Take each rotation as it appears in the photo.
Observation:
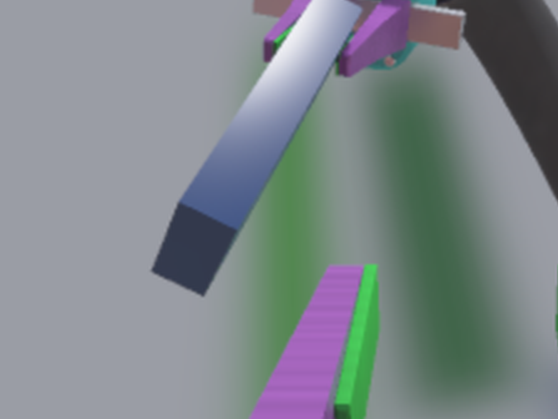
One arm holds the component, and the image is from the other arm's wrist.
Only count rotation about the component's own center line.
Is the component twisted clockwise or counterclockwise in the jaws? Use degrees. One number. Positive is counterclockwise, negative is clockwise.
-23
